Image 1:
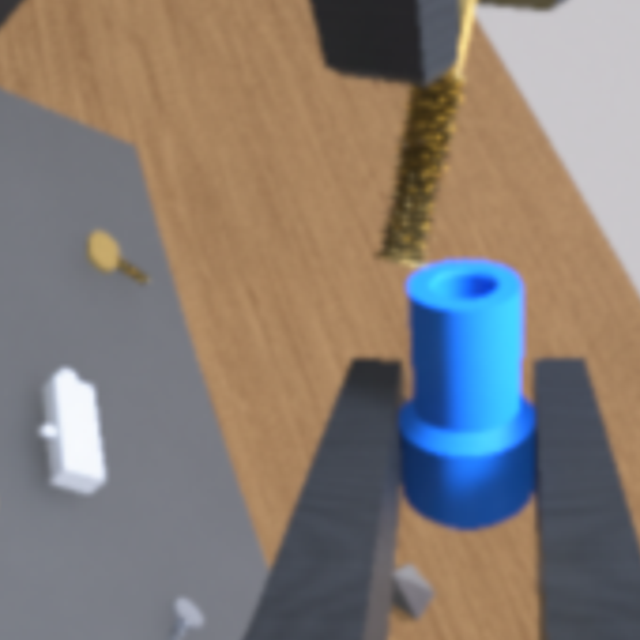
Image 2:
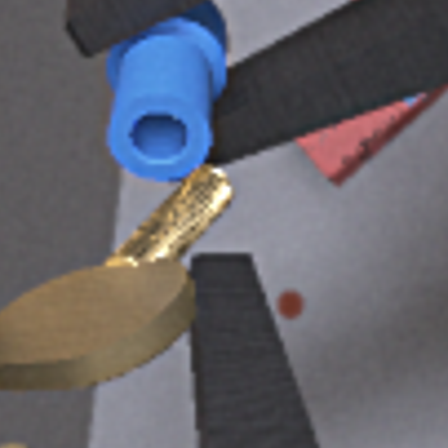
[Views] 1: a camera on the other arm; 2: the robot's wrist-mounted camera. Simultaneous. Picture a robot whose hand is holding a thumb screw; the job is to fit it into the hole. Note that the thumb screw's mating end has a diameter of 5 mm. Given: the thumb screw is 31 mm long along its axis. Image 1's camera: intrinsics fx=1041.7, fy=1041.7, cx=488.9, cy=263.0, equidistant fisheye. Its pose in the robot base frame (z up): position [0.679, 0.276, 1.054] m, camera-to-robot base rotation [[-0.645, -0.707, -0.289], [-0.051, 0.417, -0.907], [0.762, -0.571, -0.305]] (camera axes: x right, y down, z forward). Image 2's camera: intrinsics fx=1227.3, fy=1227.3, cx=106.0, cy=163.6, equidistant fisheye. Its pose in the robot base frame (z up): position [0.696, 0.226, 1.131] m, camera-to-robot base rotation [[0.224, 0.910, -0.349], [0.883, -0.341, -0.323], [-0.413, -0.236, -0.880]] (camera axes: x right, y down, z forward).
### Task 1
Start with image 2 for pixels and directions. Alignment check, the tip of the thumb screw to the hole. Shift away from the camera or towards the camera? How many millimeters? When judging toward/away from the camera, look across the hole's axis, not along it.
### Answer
2.8 mm towards

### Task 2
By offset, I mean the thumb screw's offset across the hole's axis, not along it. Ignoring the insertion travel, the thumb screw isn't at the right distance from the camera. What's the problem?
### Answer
It's too far from the camera.

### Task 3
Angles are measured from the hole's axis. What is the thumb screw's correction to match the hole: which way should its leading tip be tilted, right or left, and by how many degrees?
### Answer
Left, 25.9 degrees

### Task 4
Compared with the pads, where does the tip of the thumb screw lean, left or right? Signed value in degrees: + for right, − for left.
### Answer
+31.5

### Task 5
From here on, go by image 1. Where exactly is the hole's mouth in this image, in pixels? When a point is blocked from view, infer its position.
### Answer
(464, 284)

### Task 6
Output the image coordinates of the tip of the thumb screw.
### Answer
(400, 262)

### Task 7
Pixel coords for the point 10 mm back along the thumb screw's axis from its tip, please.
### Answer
(423, 148)

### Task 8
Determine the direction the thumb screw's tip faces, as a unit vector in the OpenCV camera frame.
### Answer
[-0.20, 0.98, 0.03]

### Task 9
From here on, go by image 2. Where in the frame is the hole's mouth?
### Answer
(159, 138)

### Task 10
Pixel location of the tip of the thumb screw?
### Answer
(211, 186)

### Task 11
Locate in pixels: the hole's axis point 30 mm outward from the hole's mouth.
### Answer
(137, 339)

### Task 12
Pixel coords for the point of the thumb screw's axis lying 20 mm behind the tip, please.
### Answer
(105, 301)

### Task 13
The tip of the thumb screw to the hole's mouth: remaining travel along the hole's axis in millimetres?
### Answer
3.6 mm

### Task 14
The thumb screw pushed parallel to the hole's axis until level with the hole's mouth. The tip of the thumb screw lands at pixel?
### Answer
(212, 166)

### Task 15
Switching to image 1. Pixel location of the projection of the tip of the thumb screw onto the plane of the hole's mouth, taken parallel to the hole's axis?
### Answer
(402, 300)

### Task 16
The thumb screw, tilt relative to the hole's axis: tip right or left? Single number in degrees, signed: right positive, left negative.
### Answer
-13.4

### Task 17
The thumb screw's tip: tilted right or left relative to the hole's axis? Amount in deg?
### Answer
13.4 degrees left
